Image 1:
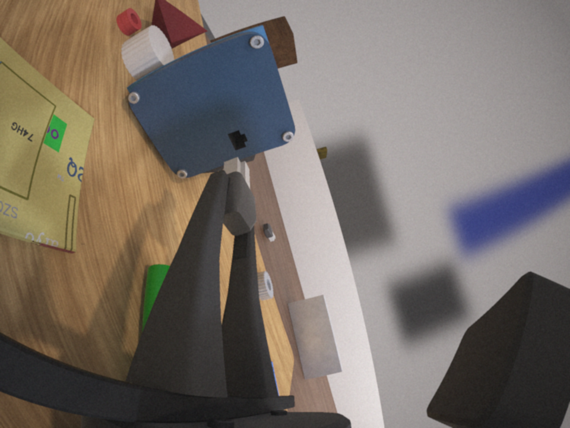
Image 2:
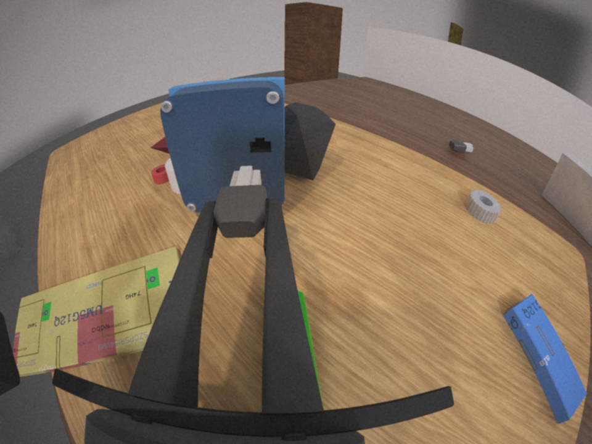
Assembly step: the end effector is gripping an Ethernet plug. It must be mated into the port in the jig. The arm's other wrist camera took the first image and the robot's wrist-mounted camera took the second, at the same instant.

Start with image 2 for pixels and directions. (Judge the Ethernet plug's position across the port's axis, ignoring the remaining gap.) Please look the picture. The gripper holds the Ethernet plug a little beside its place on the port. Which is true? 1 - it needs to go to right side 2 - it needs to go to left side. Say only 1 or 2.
1
